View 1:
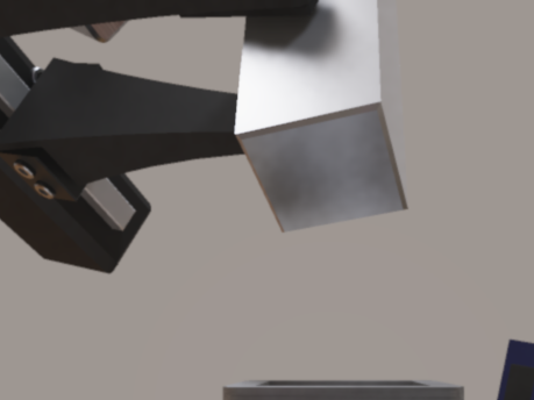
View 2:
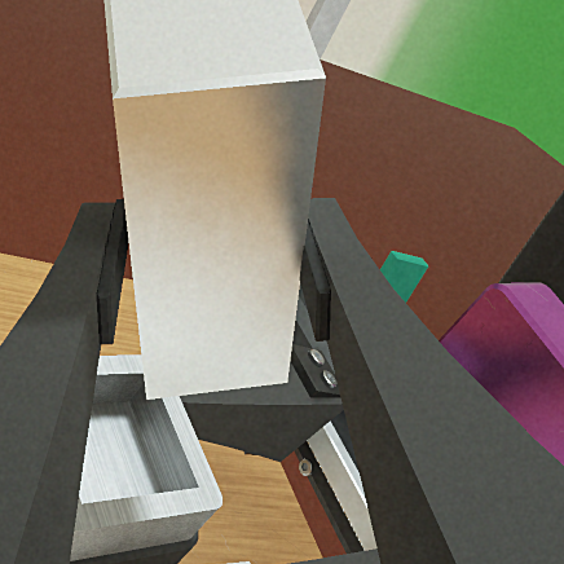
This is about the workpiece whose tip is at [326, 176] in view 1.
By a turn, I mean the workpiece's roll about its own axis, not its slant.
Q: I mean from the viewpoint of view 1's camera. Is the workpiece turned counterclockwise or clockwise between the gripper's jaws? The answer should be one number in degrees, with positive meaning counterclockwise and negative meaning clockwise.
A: -6

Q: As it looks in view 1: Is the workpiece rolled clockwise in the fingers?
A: yes

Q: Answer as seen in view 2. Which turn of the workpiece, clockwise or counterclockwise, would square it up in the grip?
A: clockwise

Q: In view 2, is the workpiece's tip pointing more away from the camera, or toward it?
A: away

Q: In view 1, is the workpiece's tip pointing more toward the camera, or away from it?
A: toward

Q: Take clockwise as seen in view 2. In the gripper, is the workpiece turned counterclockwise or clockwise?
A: counterclockwise
